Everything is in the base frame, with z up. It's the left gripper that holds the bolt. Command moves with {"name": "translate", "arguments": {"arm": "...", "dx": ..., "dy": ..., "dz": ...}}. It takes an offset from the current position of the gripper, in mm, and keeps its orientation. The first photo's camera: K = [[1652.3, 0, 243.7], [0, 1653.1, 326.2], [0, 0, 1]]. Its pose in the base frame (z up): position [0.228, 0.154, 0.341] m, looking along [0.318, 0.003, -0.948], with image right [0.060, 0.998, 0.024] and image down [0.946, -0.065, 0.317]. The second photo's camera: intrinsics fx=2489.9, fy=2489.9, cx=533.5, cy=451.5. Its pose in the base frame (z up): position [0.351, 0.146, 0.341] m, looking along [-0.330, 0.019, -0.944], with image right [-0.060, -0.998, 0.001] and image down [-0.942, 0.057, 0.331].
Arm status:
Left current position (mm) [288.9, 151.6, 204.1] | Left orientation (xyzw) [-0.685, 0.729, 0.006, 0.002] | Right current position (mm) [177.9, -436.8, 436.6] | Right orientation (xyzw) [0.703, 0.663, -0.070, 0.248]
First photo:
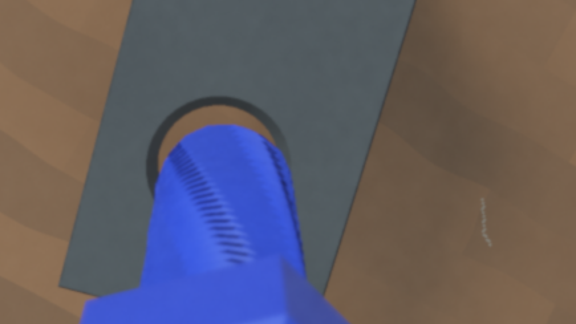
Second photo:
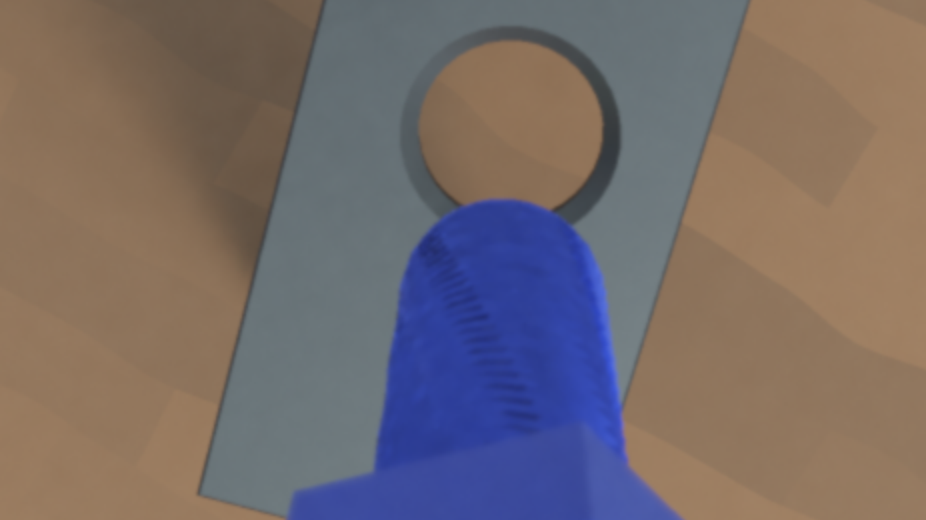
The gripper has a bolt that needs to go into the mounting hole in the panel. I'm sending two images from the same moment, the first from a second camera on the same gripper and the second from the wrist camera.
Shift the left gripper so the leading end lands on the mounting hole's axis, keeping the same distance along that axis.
{"name": "translate", "arguments": {"arm": "left", "dx": 6.6, "dy": -0.9, "dz": 0.0}}
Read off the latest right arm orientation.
[0.703, 0.663, -0.070, 0.248]
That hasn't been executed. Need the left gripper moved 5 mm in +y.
{"name": "translate", "arguments": {"arm": "left", "dx": 0.0, "dy": 5.0, "dz": 0.0}}
